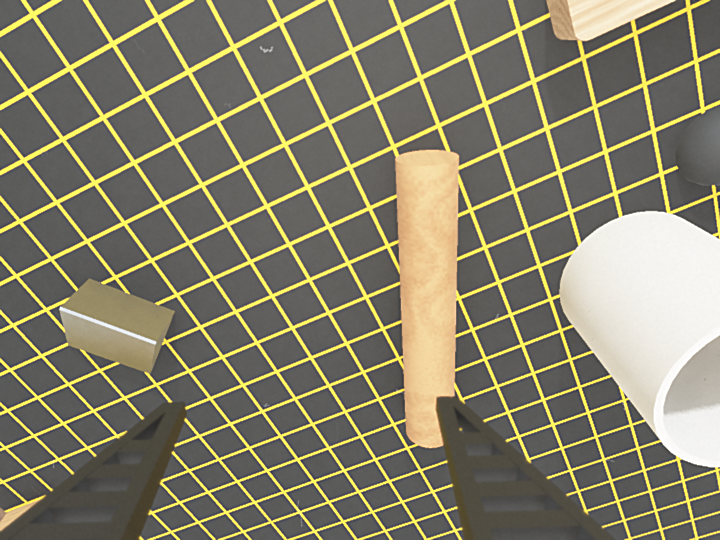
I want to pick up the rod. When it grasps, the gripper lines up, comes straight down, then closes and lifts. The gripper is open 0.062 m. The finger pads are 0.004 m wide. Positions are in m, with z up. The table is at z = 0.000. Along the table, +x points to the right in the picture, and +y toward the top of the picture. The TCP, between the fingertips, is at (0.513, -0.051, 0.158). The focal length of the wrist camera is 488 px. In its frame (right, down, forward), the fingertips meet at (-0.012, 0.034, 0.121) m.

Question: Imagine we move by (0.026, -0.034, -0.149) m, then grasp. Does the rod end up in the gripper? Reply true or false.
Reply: false

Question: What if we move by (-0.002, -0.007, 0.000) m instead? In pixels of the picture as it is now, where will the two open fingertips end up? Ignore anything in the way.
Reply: (182, 429) and (426, 424)

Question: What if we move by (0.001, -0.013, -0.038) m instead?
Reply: (230, 358) and (418, 354)
